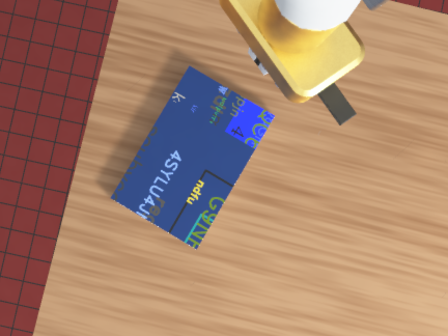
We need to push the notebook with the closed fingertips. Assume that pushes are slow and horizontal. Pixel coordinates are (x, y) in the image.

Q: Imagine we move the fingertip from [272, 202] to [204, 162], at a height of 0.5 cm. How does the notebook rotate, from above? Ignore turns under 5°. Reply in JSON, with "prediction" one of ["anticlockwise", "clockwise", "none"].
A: {"prediction": "none"}
